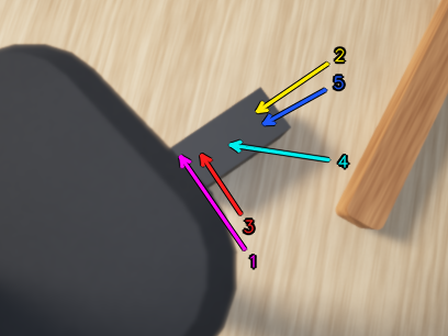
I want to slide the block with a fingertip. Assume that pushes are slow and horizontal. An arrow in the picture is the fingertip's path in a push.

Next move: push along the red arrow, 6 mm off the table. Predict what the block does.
It slides, and turns clockwise by about 45° (seen from above).

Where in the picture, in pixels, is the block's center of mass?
(227, 143)

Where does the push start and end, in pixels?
From (240, 213) to (201, 155)
